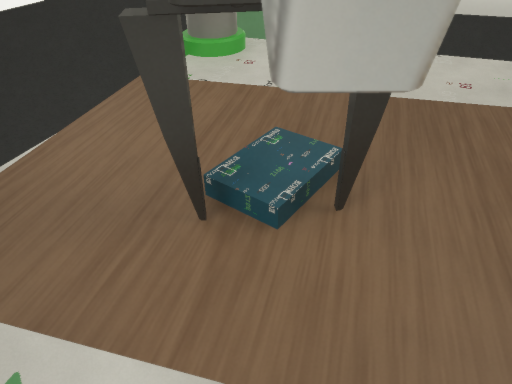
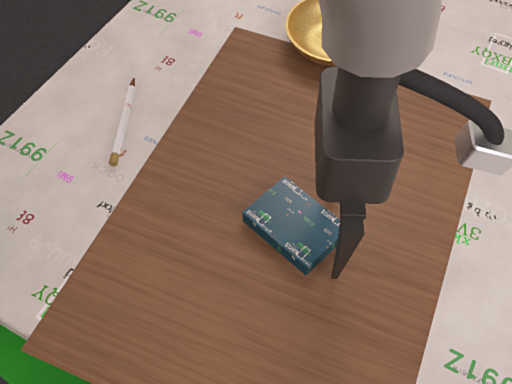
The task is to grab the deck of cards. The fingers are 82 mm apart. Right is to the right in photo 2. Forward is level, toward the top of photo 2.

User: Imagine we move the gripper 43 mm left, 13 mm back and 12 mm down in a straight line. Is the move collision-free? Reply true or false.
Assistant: false
